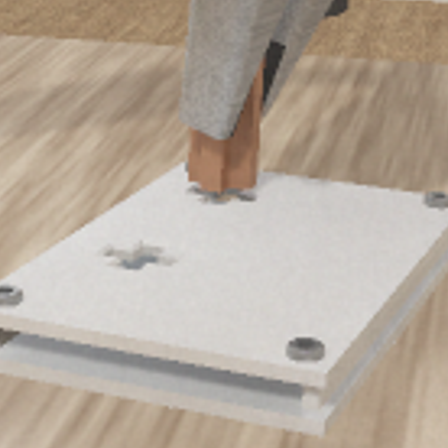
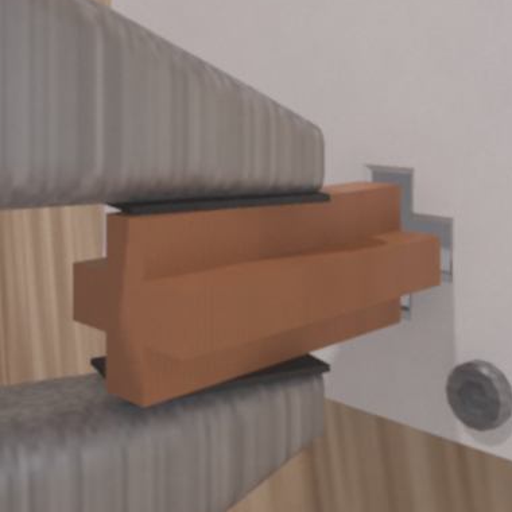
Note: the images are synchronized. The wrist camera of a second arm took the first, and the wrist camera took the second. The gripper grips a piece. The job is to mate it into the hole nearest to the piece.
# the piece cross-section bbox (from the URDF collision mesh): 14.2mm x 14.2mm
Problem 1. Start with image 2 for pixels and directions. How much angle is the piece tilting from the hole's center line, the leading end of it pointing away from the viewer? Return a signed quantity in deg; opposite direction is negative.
-1
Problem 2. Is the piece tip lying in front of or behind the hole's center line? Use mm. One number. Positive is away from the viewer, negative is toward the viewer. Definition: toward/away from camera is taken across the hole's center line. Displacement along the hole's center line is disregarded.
-0.4
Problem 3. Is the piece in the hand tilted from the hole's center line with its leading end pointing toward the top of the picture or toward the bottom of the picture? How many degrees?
2° up
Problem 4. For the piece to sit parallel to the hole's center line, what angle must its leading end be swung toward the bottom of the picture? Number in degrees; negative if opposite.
+2
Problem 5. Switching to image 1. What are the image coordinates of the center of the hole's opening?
x=223, y=192
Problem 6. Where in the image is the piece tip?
x=222, y=183
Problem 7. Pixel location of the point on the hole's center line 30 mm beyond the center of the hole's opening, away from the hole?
x=226, y=57
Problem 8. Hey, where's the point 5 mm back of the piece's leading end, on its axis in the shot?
x=223, y=161
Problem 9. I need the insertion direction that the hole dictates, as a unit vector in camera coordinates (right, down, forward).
[-0.03, 0.94, 0.34]
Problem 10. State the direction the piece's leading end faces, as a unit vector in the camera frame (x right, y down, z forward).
[-0.06, 0.95, 0.31]
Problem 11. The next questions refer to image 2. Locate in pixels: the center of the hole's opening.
x=386, y=240
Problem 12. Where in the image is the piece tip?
x=381, y=250
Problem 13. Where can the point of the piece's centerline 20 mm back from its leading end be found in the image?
x=248, y=279
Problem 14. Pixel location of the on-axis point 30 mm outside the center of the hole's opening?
x=178, y=271
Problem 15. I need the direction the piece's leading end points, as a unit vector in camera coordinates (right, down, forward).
[0.73, 0.00, 0.68]
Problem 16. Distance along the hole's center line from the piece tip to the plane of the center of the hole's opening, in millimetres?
1.9 mm
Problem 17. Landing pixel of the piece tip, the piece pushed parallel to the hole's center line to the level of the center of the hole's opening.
x=391, y=248
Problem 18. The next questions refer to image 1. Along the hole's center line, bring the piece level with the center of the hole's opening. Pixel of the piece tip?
x=222, y=191
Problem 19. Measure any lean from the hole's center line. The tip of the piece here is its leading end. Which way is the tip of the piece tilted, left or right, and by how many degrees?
Left, 2 degrees
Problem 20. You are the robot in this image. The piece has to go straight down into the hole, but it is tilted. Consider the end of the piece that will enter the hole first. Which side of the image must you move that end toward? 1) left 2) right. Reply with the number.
2
